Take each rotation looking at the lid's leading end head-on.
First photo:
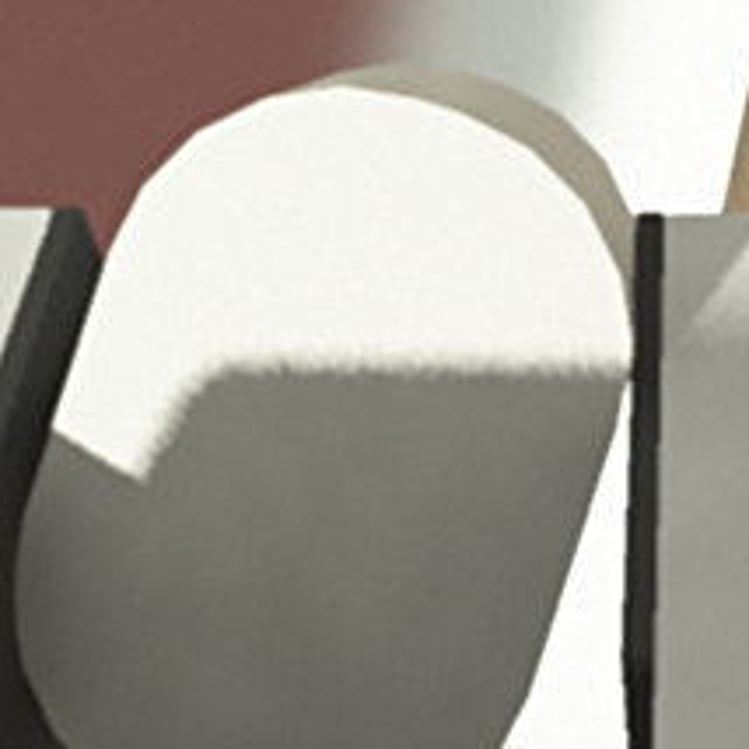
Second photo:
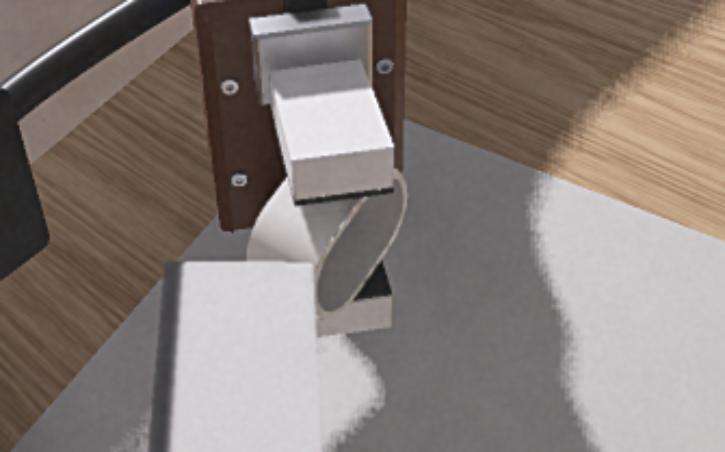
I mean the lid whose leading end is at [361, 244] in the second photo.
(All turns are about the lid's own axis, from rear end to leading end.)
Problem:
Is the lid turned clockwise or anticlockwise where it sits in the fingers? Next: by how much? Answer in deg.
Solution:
Anticlockwise, 18 degrees

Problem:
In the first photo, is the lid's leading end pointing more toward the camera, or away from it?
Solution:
Away
